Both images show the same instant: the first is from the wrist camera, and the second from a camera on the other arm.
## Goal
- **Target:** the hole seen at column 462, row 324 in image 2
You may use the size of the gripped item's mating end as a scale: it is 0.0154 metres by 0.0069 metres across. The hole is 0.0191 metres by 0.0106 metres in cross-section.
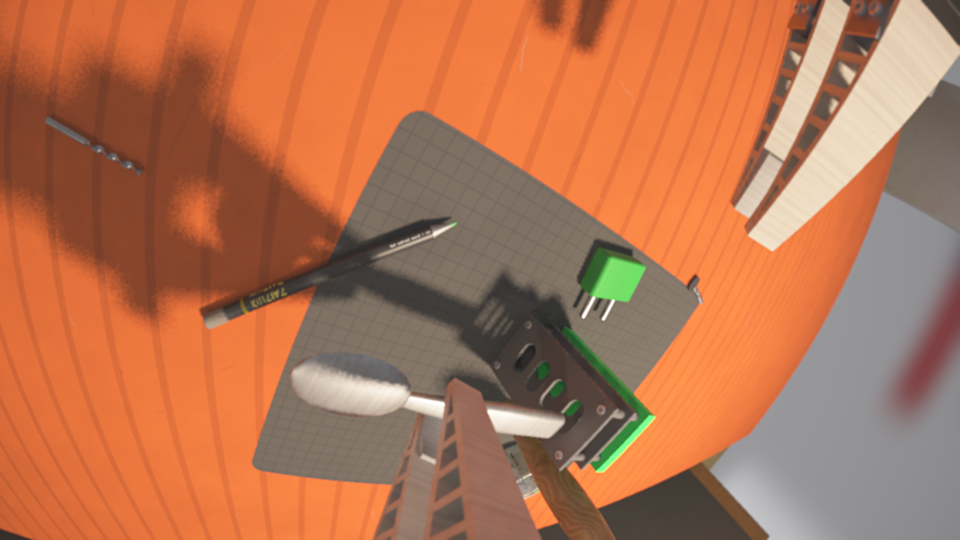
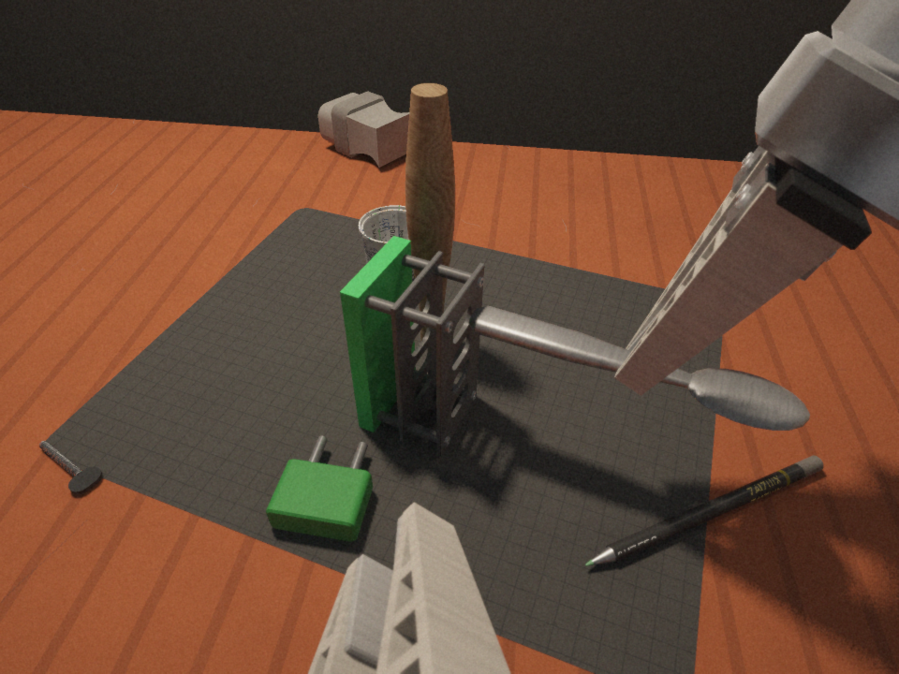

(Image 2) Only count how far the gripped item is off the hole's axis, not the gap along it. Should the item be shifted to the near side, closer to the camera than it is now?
Yes
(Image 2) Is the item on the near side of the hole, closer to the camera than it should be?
No
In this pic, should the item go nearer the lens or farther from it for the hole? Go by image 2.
Nearer
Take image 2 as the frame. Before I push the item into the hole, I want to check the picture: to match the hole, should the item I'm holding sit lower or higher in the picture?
lower
